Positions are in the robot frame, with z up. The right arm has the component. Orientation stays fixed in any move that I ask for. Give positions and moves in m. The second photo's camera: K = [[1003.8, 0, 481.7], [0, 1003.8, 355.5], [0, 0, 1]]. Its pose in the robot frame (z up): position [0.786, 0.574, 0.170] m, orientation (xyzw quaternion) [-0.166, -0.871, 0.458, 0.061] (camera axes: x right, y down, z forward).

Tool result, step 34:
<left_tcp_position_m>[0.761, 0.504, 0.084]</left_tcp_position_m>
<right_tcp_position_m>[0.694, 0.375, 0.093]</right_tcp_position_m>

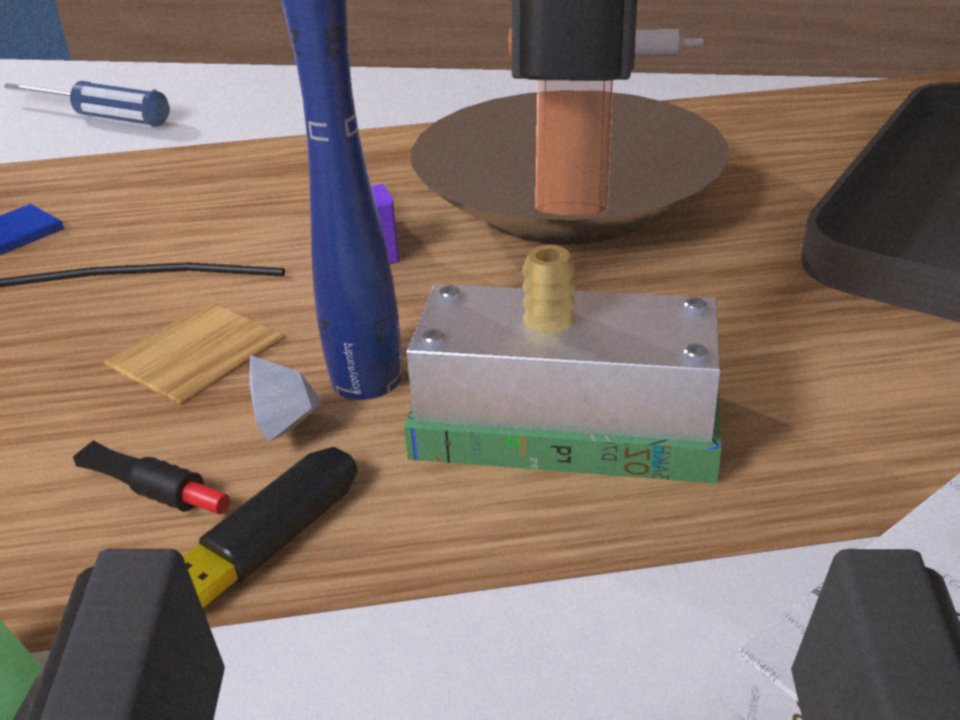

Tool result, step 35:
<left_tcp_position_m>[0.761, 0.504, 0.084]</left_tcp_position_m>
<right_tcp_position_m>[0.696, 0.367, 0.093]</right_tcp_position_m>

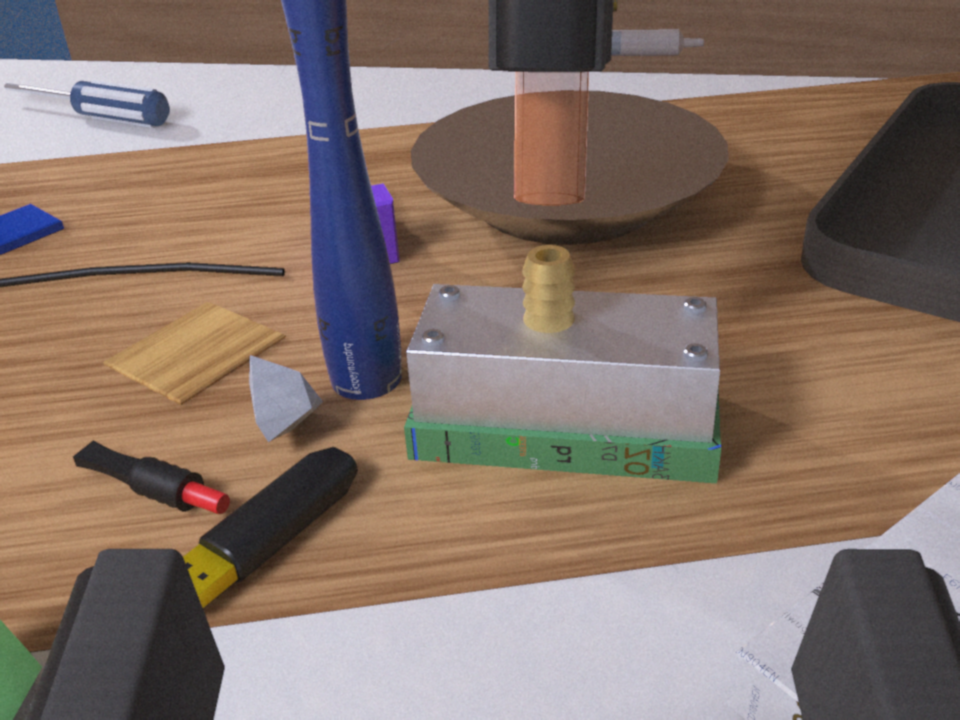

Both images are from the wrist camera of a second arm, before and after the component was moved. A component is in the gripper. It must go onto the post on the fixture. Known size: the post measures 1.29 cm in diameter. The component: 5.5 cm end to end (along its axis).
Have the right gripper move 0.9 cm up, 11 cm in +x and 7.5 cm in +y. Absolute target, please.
[0.806, 0.442, 0.102]
